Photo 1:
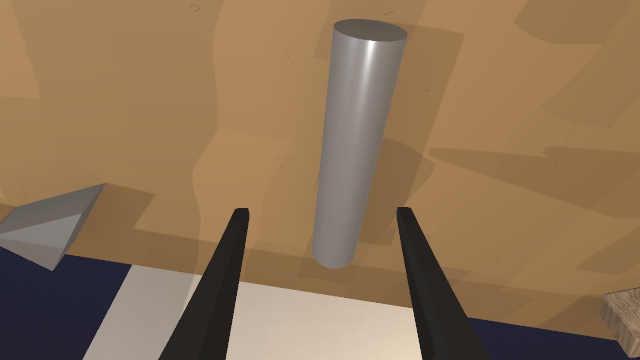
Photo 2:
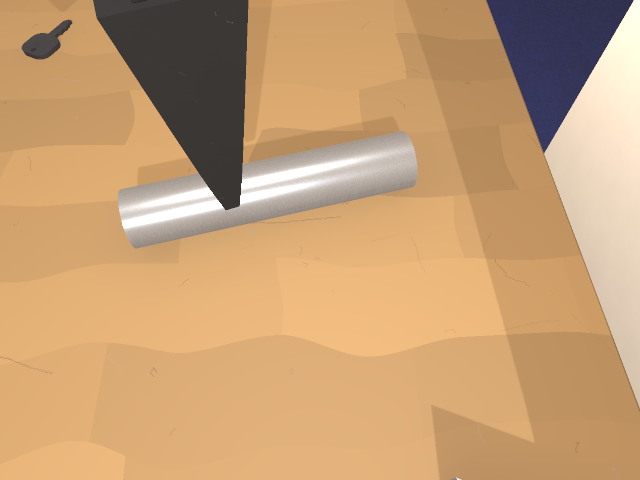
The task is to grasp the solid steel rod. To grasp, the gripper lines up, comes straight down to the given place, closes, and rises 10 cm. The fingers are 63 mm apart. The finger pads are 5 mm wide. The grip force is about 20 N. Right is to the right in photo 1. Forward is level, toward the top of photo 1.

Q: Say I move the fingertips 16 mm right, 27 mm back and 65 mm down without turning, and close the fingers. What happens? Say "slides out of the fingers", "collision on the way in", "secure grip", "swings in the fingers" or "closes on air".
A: secure grip

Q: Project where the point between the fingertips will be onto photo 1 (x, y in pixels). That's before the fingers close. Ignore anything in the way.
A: (347, 166)

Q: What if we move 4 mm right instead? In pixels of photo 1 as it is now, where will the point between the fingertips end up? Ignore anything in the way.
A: (331, 210)

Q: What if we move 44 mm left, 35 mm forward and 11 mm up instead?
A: (190, 159)

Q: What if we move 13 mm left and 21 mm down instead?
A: (294, 178)

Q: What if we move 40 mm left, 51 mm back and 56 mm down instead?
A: (261, 203)

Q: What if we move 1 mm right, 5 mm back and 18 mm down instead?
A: (323, 190)

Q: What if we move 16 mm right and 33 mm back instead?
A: (354, 257)
